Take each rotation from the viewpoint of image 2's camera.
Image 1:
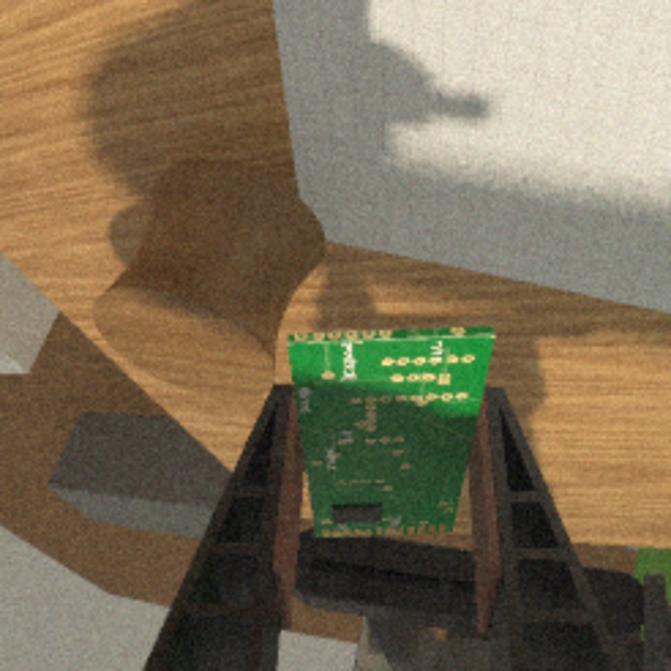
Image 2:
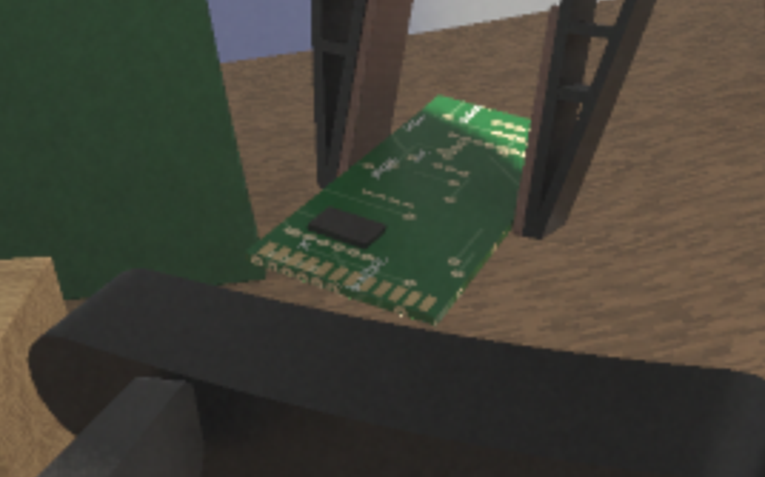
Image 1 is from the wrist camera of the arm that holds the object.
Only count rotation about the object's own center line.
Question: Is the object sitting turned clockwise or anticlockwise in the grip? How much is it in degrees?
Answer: 3.9° clockwise
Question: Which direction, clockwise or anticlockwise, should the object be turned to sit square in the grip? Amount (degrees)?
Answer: 3.9° anticlockwise
